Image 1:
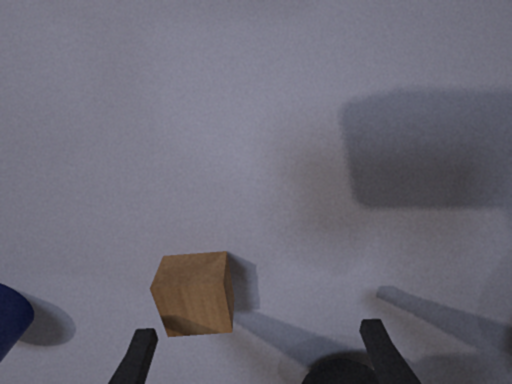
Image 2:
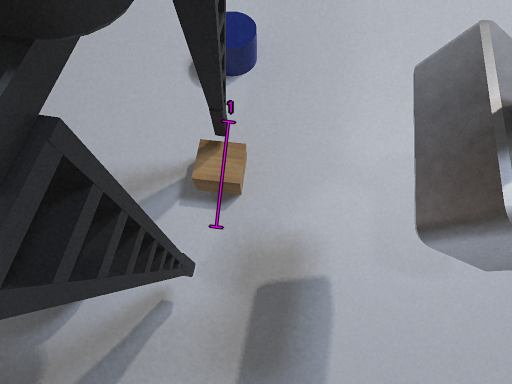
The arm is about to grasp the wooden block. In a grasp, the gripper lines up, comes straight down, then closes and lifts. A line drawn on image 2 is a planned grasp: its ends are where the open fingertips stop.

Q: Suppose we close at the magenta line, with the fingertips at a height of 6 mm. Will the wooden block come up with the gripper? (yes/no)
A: yes
